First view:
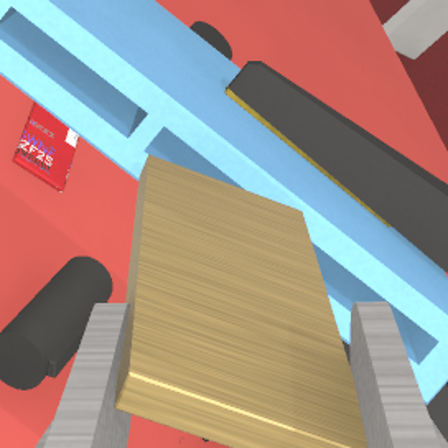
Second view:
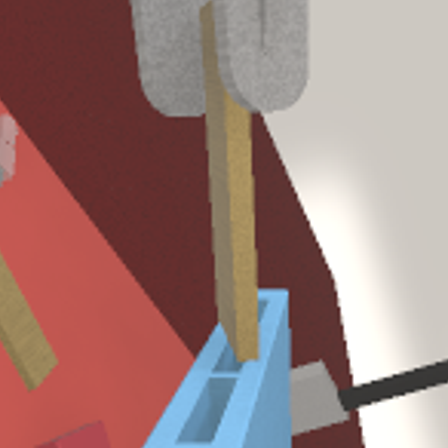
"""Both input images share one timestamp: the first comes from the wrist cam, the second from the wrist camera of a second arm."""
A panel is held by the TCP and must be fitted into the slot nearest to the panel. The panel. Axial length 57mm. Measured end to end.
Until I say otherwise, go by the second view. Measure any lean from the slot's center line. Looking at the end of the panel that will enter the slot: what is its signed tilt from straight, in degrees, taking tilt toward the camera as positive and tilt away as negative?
-3.2°
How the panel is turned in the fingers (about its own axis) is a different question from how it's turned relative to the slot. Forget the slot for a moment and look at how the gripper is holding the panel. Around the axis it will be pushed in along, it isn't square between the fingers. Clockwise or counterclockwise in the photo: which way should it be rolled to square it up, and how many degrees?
counterclockwise, 22.5 degrees
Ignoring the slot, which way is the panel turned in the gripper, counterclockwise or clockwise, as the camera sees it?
It's turned clockwise in the gripper.
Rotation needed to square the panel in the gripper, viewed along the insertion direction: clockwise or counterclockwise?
Counterclockwise
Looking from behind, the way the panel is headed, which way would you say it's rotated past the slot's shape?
Counterclockwise.
